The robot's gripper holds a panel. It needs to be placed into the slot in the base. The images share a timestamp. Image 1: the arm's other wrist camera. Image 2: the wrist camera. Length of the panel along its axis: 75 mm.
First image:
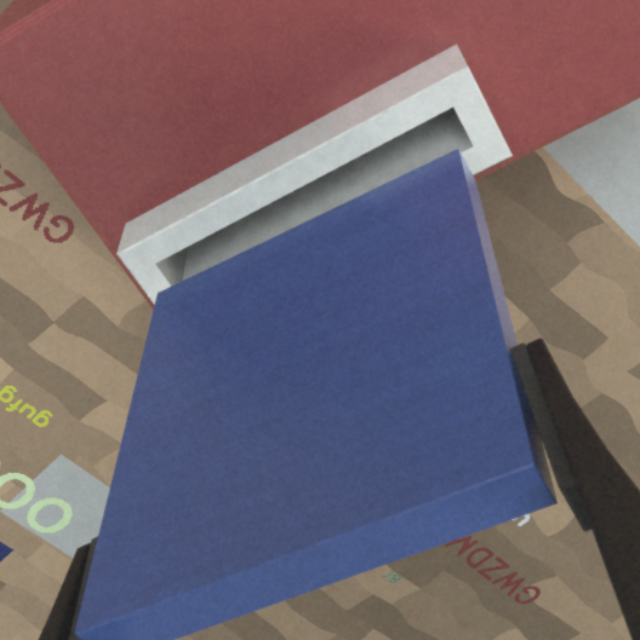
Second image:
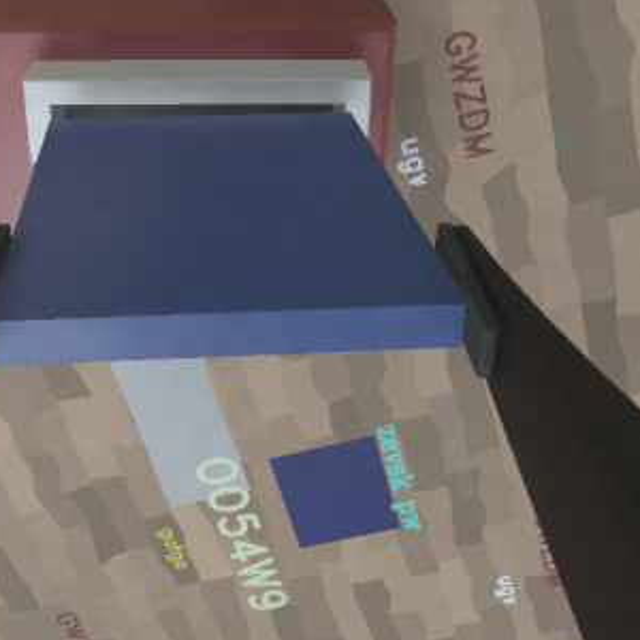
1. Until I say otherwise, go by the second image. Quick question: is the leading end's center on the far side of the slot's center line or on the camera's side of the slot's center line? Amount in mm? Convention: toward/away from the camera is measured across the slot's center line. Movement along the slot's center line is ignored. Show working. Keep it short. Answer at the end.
The second image: leading end at (201, 131), slot at (197, 122)
The first image: leading end at (309, 238), slot at (309, 206)
Let g be the gap along the axis, d the offset away from the second image's camera, and s the offset to the right in the second image
s ≈ 1.0 mm
In the second image it looks 1.6 mm out along the axis: 0.37 g + 0.93 d - 0.01 s = 1.6
In the first image it looks 5.4 mm out along the axis: 0.42 g - 0.84 d + 0.35 s = 5.4
Solving: g = 8.6 mm, d = -1.7 mm
Answer: Camera's side, 1.7 mm
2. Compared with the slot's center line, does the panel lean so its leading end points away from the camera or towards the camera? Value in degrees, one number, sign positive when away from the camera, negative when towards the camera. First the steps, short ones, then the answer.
If it were straight, the panel would be seen about 22° from end-on
It's seen about 20° from end-on
Its back end leans 22 - 20 = 2° towards the camera, so its leading end points away from the camera
Answer: 2
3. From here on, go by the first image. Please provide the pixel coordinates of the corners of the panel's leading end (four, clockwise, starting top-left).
(157, 292), (458, 147), (475, 179), (177, 318)
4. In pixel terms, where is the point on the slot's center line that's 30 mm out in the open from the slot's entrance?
(313, 287)
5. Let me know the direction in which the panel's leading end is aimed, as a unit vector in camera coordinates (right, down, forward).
[0.03, -0.56, 0.82]
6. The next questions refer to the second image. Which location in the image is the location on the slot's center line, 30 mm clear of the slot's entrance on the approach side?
(193, 184)
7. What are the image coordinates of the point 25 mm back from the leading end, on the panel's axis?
(208, 179)
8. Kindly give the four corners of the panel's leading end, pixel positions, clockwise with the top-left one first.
(50, 119), (350, 111), (348, 143), (52, 151)
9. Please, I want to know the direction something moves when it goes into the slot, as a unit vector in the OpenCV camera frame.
[0.01, -0.46, 0.89]
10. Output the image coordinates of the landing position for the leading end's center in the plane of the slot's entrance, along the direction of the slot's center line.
(202, 115)
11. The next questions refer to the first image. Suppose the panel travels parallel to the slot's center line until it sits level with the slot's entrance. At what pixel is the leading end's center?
(308, 216)
